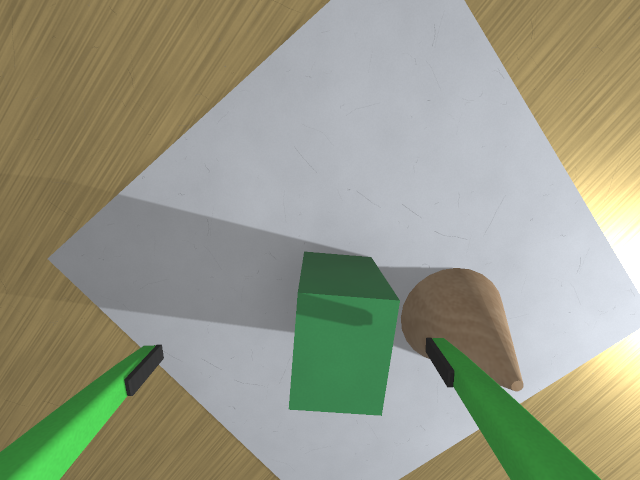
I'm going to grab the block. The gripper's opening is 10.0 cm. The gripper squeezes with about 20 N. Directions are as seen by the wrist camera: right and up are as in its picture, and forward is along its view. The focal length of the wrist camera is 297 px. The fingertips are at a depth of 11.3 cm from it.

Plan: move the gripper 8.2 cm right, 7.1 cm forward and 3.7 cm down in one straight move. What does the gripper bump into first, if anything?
The wooden cone

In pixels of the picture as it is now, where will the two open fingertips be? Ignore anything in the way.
(356, 367) and (517, 363)

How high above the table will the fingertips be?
1.2 cm

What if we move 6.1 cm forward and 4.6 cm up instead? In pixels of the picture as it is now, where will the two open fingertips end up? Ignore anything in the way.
(218, 233) and (388, 230)

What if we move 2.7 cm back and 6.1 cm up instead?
(114, 175) and (458, 167)
